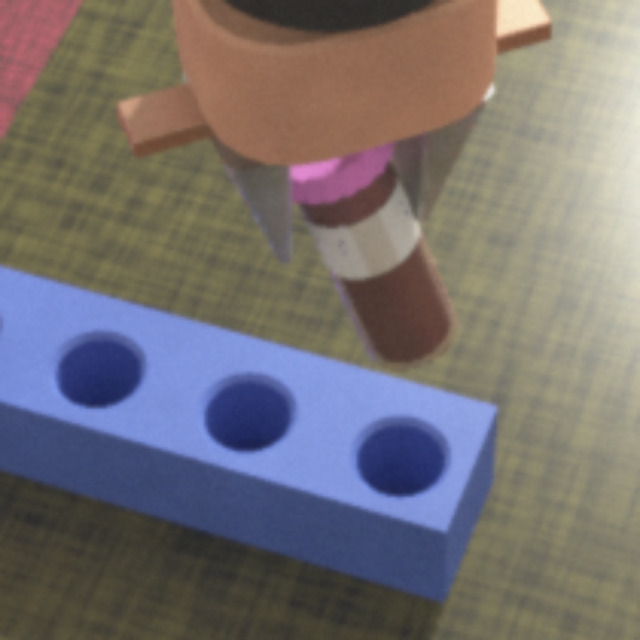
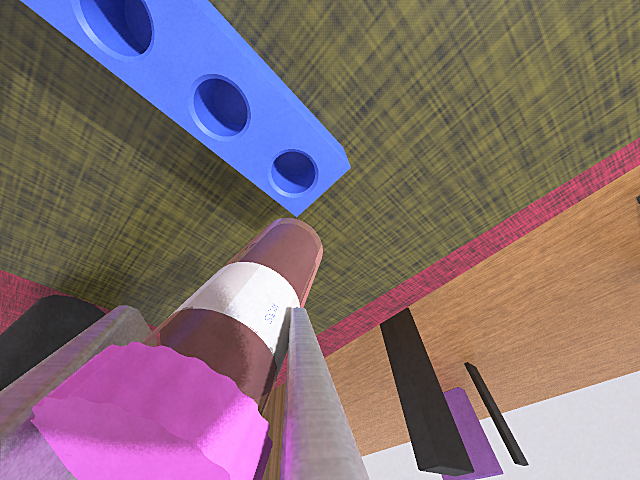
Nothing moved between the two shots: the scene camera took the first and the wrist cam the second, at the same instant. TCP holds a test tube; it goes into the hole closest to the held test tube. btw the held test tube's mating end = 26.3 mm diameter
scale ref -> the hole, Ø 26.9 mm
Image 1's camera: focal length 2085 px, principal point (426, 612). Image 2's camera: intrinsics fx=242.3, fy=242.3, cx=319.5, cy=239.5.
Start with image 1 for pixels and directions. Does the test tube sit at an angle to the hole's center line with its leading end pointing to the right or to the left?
Right
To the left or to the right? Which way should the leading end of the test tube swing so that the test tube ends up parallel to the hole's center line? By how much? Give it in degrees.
17° left
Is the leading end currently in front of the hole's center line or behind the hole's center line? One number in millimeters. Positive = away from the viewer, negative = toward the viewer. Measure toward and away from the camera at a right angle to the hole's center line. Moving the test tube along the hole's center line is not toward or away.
-3.9
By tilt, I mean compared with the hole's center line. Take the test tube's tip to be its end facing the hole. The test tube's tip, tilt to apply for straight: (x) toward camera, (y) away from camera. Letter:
y
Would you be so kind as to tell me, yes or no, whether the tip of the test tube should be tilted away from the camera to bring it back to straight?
Yes
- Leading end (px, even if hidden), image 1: (413, 336)
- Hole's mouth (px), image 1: (400, 457)
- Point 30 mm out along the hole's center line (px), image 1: (399, 397)
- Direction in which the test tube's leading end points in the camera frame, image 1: [0.30, 0.58, 0.76]
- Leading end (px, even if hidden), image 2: (291, 247)
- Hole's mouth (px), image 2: (293, 174)
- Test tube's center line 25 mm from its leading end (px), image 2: (269, 280)
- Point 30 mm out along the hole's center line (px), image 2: (290, 198)
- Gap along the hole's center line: 62.8 mm
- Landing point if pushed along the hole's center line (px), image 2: (296, 183)
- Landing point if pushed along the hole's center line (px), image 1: (413, 467)
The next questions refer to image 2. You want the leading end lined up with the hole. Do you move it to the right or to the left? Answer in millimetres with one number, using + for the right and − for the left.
-2.6
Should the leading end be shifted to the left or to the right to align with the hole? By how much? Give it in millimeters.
2.6 mm left
